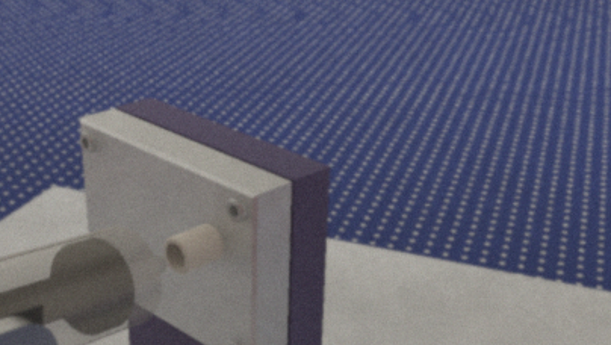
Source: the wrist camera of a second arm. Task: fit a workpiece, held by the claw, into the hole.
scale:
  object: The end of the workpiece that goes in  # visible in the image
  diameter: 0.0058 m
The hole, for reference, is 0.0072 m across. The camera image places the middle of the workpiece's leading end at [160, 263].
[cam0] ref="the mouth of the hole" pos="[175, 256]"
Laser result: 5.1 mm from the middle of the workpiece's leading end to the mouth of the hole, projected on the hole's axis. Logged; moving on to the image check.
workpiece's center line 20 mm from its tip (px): [99, 283]
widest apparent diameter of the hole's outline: 29 px
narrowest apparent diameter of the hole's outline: 16 px
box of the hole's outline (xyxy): [166, 242, 184, 270]
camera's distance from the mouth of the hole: 24.8 cm
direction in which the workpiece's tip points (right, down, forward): [0.59, -0.20, 0.79]
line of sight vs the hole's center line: 56.3°
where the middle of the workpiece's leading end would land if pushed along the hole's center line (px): [176, 257]
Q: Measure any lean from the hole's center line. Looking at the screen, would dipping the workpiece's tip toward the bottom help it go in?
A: No
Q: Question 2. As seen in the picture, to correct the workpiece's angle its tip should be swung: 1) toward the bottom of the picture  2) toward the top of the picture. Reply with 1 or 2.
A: 2
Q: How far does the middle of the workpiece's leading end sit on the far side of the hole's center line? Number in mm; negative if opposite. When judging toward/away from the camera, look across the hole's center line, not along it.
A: -0.2
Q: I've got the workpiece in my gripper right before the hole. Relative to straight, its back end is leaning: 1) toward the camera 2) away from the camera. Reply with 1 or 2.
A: 1
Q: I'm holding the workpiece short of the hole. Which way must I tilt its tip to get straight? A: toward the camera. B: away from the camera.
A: A
